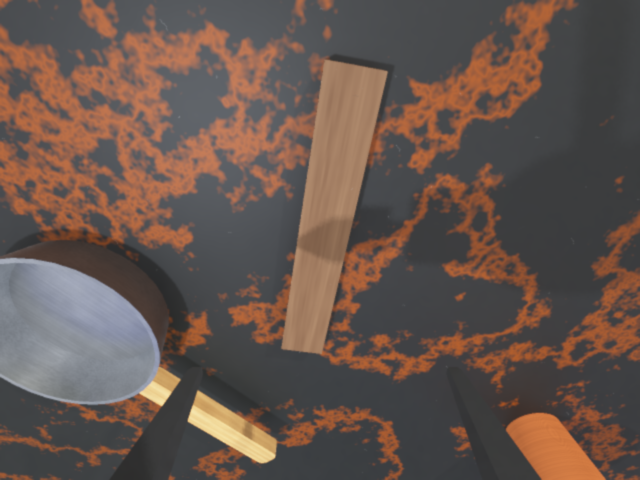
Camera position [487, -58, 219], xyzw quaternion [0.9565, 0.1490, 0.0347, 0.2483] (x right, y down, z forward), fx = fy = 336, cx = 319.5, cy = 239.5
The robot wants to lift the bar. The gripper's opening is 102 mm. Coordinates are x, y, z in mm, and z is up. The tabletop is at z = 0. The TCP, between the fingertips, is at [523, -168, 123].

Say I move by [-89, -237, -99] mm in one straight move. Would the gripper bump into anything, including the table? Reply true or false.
true

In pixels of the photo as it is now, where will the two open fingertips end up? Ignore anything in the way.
[108, 426] and [213, 426]
